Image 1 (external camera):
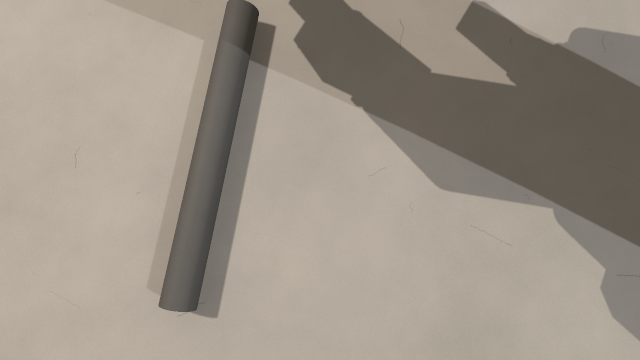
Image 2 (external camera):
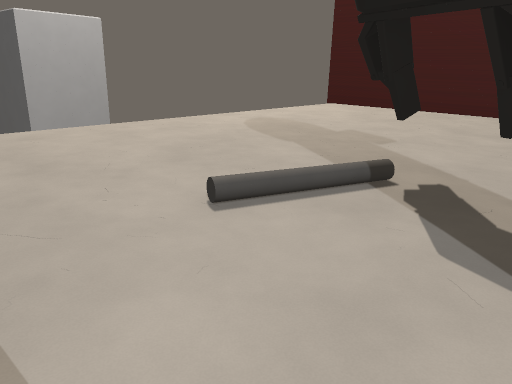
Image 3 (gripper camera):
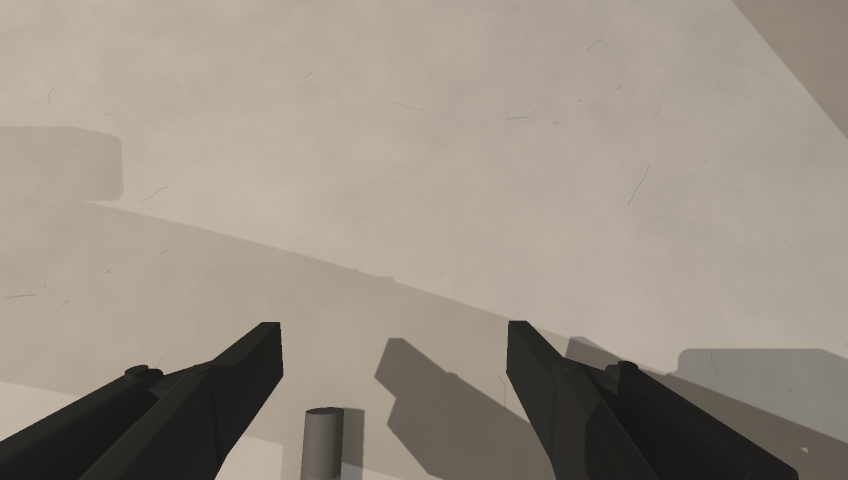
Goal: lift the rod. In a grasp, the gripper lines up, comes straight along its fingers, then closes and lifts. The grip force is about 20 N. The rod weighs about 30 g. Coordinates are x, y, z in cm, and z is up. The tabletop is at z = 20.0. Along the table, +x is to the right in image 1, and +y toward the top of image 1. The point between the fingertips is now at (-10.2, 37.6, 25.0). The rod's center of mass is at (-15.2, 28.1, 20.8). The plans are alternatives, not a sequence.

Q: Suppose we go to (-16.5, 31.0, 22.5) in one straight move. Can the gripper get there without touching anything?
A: Yes.

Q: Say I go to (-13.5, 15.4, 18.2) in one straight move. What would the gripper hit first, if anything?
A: The rod

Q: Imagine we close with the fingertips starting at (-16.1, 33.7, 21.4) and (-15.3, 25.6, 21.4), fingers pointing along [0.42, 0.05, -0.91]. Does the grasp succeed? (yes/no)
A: no

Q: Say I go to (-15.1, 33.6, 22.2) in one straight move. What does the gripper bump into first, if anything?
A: Nothing

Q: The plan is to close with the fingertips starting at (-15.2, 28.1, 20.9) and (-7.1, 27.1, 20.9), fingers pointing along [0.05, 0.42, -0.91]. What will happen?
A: A finger hits the rod on the way in.

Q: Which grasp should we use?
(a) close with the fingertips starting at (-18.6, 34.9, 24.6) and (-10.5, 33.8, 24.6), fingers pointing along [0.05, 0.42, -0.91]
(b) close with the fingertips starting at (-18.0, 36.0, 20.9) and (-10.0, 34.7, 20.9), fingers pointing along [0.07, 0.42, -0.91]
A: (b)

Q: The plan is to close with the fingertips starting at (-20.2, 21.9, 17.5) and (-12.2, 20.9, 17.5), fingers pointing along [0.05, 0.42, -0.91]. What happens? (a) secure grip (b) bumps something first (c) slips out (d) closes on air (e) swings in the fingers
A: b

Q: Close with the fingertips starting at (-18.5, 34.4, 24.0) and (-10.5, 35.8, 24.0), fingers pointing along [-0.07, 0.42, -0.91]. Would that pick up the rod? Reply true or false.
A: false

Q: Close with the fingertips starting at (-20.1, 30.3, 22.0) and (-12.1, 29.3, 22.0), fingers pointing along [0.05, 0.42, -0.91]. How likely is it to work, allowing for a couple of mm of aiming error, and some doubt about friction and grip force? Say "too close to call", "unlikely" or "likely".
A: unlikely
